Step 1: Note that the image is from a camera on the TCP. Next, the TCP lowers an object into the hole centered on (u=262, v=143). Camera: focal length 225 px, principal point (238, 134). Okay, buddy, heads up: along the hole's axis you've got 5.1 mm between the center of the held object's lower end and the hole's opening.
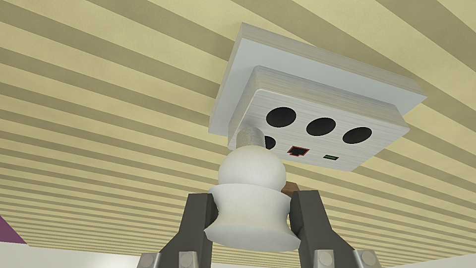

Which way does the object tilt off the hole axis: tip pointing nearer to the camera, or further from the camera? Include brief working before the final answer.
If it were straight, the object would be seen about 52° from end-on
It's seen about 42° from end-on
Its back end leans 52 - 42 = 10° nearer to the camera, so its tip points further from the camera
=> further
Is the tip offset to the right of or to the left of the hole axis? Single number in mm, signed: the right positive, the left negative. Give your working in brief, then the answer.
Tip at (250, 134), hole at (262, 143)
Gap along the axis ≈ 5.1 mm
Pushed straight in, it lands at (250, 128)
Its miss has a component of 11.7 px to the left
Scale that way ≈ 1.43 px/mm
Offset = 11.7 / 1.43 = 8.2 mm
=> -8.2
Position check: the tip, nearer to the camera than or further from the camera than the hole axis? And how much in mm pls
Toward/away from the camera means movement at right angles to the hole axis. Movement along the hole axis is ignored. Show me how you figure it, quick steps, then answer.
Tip at (250, 134), hole at (262, 143)
Gap along the axis ≈ 5.1 mm
Pushed straight in, it lands at (250, 128)
Its miss has a component of 15.6 px nearer to the camera
Scale that way ≈ 0.88 px/mm
Offset = 15.6 / 0.88 = 17.7 mm
=> 17.7 mm nearer
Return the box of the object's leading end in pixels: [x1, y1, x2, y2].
[238, 126, 261, 143]
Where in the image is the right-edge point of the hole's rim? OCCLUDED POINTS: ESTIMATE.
(275, 143)
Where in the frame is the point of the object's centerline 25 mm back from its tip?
(251, 164)
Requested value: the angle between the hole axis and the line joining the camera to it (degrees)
54
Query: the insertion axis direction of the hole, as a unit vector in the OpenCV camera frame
[0.00, -0.78, 0.63]
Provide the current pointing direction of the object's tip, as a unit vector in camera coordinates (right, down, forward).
[0.02, -0.67, 0.74]
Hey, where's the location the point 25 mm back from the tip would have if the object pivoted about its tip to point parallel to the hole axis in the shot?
(251, 168)
